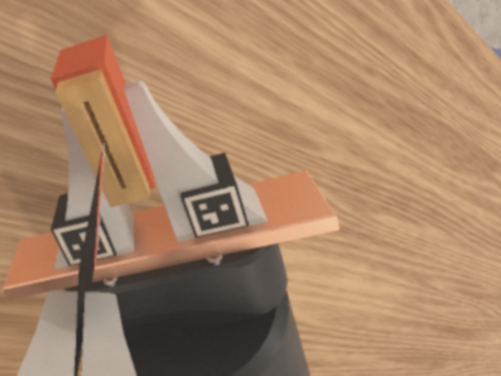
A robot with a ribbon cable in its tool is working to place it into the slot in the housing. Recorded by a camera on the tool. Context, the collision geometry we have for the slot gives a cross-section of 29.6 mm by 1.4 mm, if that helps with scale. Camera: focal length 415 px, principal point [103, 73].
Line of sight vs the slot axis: 37.0 degrees
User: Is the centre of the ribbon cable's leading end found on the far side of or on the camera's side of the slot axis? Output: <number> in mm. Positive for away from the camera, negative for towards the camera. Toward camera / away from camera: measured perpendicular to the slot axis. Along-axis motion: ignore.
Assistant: 6.4
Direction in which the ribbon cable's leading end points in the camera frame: [0.10, -0.34, 0.94]
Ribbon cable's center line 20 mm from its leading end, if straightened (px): [96, 263]
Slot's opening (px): [105, 148]
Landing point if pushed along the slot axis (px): [102, 167]
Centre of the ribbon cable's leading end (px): [100, 194]
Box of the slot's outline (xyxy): [82, 101, 126, 190]
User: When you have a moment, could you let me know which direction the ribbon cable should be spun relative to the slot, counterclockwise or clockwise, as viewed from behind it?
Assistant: Counterclockwise
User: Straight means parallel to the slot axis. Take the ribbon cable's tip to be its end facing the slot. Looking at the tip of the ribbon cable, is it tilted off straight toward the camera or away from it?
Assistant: Away
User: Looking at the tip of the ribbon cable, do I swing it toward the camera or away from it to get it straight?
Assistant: Toward
